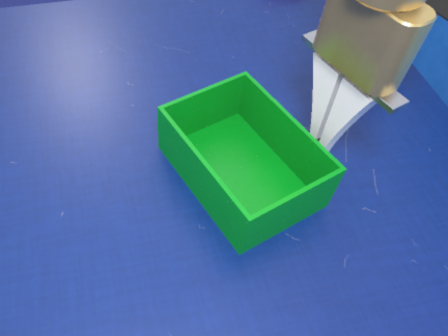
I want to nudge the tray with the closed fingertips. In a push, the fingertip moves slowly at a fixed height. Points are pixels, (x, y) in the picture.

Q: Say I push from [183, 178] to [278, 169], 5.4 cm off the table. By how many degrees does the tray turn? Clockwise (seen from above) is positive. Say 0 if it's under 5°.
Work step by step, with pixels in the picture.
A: In the picture, it goes mostly right.
The center of mass is at [241, 161]. Projected to the push's height, it's at [246, 139].
The push's line passes below the center of mass.
Pushing right, below the center of mass, turns it counterclockwise.
Answer: -34
